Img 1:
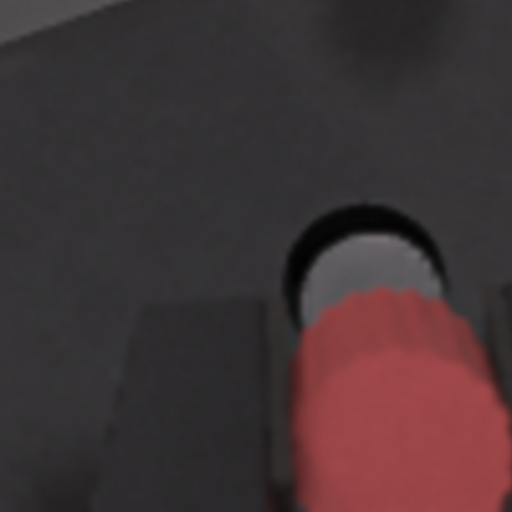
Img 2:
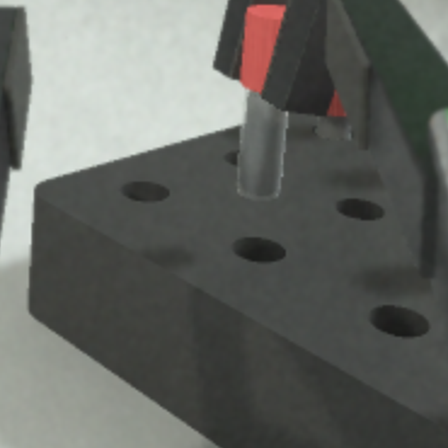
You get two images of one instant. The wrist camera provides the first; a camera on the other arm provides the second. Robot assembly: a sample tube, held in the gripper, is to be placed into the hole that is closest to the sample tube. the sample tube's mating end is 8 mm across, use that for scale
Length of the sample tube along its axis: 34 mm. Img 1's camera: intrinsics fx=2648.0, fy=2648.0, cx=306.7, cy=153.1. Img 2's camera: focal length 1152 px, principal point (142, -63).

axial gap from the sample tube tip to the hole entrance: 11.4 mm
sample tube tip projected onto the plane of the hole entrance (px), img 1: (364, 262)
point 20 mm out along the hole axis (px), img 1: (378, 357)
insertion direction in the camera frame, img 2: [-0.07, 0.98, 0.19]
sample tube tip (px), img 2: (257, 192)

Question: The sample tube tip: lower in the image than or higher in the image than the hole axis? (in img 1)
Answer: higher

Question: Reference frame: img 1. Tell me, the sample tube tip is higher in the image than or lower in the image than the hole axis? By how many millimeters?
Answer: higher, 1.4 mm
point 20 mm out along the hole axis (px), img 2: (268, 148)
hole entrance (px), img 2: (258, 249)
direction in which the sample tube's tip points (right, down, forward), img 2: [-0.07, 0.98, 0.19]
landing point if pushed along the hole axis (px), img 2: (252, 250)
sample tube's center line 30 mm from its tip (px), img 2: (272, 35)
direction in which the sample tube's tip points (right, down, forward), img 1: [-0.02, -0.15, 0.99]
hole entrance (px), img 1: (364, 284)
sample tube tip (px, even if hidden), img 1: (371, 300)
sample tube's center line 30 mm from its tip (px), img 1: (397, 432)

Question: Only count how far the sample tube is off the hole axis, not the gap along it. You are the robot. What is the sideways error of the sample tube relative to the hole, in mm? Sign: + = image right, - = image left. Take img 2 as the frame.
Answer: -1.2 mm

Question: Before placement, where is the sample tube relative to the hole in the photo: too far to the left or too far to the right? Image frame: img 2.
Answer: It's too far to the left.
